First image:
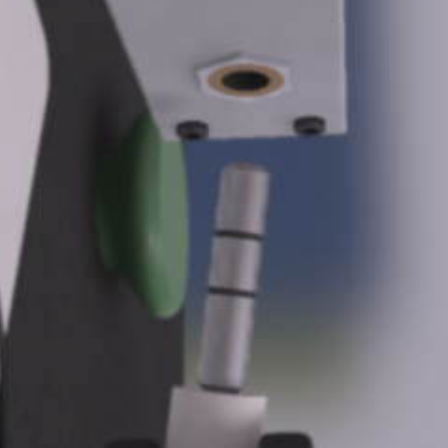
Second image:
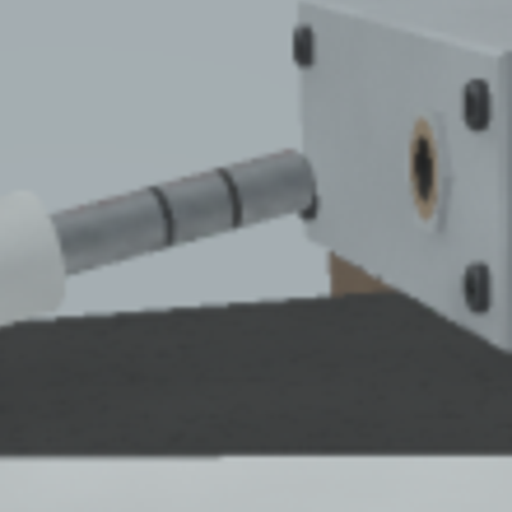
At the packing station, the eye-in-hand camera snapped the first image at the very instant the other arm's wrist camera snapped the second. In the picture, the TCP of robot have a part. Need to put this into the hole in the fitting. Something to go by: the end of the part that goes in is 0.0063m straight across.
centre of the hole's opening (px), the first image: (245, 80)
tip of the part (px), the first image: (247, 165)
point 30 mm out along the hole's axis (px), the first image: (248, 293)
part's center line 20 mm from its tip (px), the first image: (229, 315)
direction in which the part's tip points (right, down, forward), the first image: [0.11, -0.99, 0.09]
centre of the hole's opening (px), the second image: (423, 169)
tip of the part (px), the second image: (305, 177)
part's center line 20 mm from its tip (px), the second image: (129, 225)
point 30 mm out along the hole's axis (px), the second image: (136, 189)
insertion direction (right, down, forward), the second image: [0.98, -0.10, 0.15]
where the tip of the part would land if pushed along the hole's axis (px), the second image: (423, 168)
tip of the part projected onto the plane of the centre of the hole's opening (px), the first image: (245, 80)
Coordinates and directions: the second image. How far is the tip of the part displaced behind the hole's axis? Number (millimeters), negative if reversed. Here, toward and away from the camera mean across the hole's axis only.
0.1
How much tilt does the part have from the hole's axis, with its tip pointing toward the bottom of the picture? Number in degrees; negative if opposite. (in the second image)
-10
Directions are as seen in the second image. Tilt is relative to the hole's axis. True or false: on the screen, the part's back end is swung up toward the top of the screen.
False
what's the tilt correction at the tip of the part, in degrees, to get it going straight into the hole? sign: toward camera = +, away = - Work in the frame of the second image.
+12°
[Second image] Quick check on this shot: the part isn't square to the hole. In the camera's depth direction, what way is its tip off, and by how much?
Away from the camera, 12°
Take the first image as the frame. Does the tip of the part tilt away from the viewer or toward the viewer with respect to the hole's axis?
toward
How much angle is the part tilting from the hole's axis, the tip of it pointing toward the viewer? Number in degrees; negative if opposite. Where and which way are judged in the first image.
13
